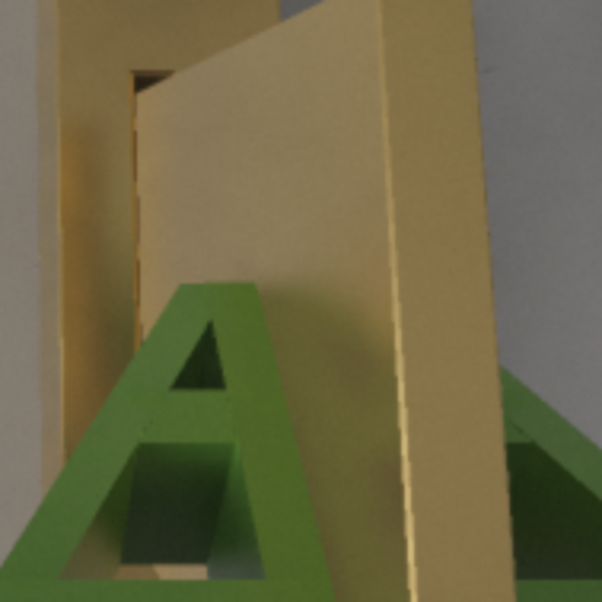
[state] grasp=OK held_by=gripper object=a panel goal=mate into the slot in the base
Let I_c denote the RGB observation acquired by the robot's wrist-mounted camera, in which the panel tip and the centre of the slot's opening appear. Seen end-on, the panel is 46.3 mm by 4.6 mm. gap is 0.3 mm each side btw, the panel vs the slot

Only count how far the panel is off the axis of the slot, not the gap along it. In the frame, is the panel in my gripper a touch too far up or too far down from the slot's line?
down
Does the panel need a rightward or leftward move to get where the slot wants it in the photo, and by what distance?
Rightward, 5.2 mm
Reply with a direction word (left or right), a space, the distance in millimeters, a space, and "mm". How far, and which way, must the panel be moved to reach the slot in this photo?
right 5.2 mm
